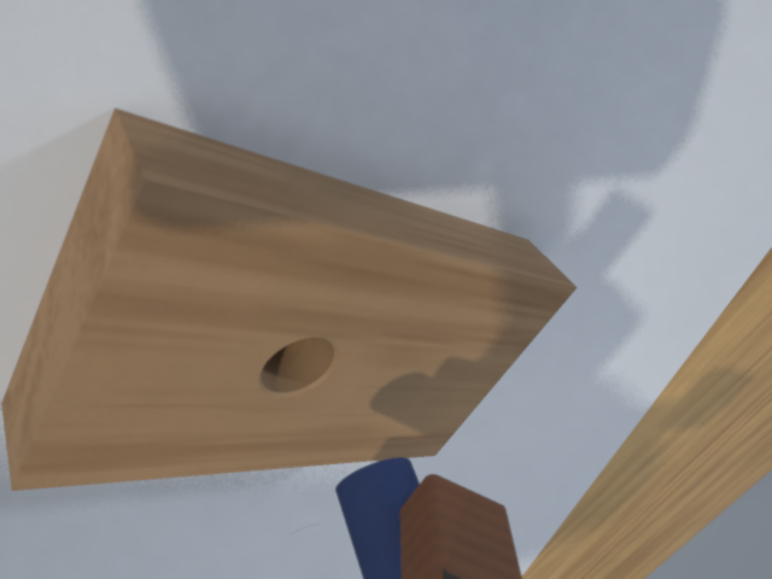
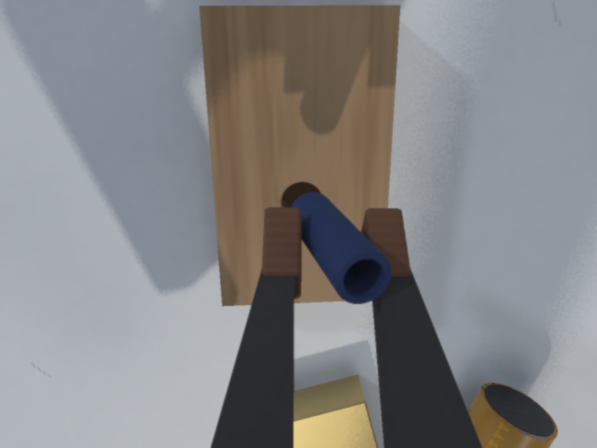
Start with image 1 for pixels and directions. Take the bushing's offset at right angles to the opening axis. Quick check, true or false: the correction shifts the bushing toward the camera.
True

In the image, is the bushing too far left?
No

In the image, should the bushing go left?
Yes

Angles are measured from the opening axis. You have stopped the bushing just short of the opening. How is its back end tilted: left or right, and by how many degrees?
Left, 8.9°

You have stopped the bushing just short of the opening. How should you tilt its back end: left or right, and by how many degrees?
Right, 8.9°

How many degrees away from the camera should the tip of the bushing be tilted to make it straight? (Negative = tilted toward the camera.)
6.6°

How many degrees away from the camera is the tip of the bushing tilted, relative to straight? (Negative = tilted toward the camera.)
-6.6°

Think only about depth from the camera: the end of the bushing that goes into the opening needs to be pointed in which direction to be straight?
Away from the camera
